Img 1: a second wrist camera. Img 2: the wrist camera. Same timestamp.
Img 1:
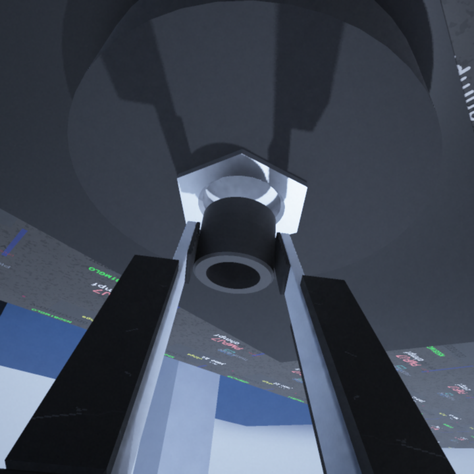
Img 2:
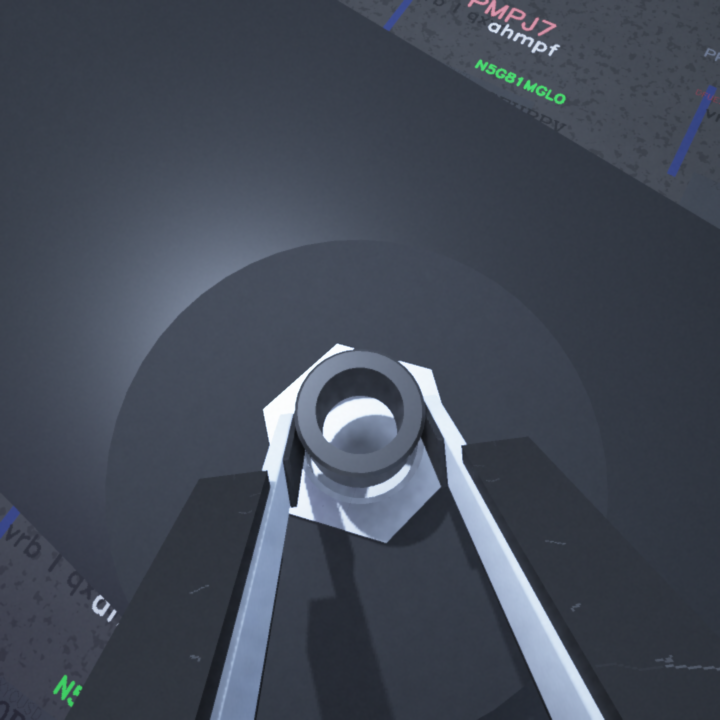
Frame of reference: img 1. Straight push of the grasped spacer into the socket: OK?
Yes. It's lined up and straight, so slide it straight in.
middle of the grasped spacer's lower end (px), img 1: (239, 221)
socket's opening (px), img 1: (241, 207)
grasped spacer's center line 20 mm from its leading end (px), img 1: (235, 256)
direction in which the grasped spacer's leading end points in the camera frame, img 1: [0.10, -0.81, 0.58]
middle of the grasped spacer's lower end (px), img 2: (360, 431)
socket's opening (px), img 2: (360, 437)
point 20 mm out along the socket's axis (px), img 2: (360, 425)
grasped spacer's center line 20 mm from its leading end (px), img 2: (359, 418)
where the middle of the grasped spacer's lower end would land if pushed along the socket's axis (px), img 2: (360, 436)
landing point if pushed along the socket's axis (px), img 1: (241, 207)
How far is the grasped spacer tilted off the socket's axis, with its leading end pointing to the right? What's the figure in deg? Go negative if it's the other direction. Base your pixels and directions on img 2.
0
